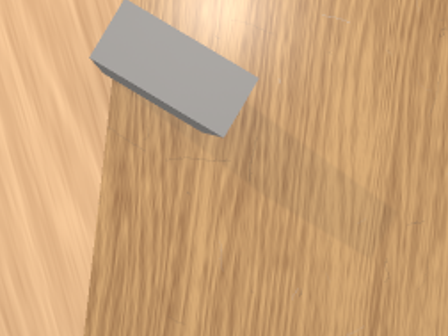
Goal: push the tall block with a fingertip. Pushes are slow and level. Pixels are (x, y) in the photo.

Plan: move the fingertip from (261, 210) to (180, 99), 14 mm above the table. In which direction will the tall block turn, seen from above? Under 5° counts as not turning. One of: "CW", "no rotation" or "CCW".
no rotation
